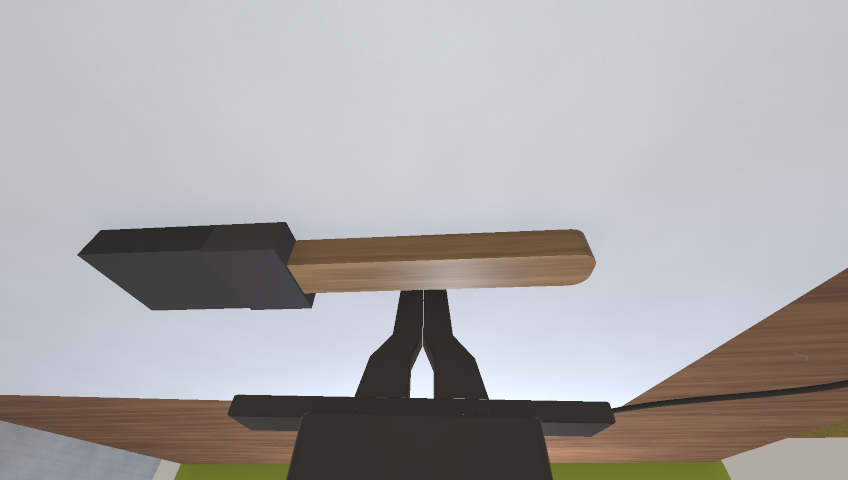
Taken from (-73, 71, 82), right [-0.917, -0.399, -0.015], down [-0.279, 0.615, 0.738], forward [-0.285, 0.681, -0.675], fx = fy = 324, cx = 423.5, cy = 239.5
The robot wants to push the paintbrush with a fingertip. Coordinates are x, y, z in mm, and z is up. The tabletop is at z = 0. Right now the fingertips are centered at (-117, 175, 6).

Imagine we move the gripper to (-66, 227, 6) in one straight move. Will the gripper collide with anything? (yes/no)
no

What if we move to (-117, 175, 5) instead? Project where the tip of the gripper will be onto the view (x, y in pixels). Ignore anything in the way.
(423, 287)

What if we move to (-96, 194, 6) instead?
(361, 299)

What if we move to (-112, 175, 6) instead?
(411, 286)
